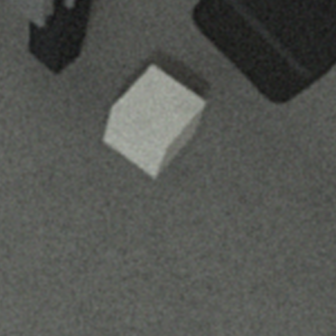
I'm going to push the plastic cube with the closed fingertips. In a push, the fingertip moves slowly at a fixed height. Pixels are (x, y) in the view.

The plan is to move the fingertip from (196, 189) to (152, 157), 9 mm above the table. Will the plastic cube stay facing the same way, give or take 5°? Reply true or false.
false
